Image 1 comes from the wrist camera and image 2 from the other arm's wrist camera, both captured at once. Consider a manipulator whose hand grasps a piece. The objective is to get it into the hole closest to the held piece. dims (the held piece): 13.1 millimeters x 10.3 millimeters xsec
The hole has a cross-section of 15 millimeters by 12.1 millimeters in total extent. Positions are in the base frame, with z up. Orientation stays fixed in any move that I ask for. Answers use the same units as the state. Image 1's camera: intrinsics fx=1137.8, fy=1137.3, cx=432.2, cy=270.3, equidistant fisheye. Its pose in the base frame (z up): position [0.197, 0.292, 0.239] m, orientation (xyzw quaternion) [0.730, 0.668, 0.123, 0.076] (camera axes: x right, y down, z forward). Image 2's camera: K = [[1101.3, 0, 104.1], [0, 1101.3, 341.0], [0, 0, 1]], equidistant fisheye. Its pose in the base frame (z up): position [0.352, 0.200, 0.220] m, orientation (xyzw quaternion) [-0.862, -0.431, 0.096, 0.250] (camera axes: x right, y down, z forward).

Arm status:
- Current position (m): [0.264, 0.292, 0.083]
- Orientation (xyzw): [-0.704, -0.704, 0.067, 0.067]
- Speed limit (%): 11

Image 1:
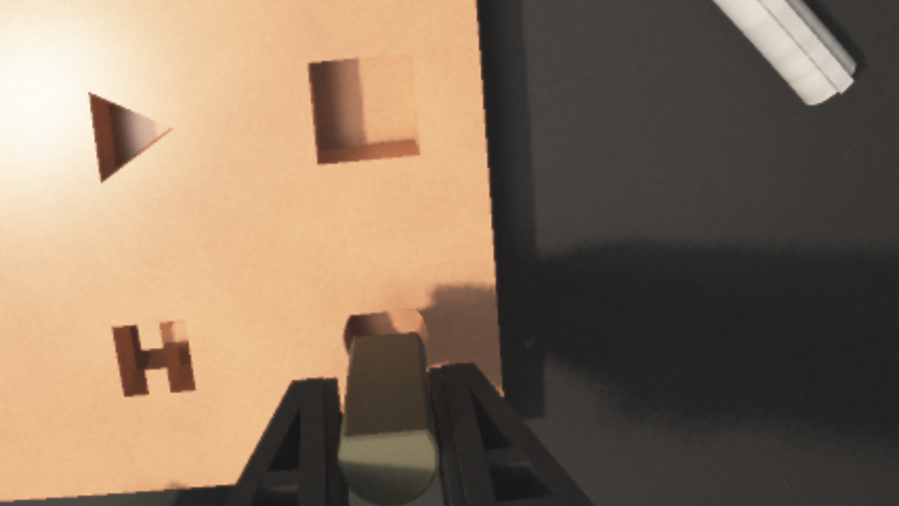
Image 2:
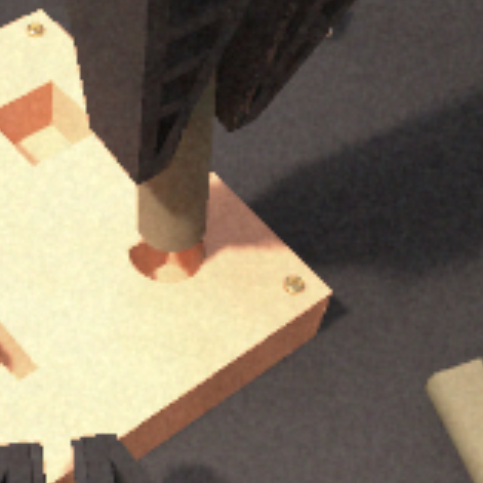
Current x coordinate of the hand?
0.264 m
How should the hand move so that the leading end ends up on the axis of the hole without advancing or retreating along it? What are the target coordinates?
[0.264, 0.292, 0.083]
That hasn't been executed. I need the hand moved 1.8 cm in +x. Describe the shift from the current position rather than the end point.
[0.018, 0.000, 0.000]
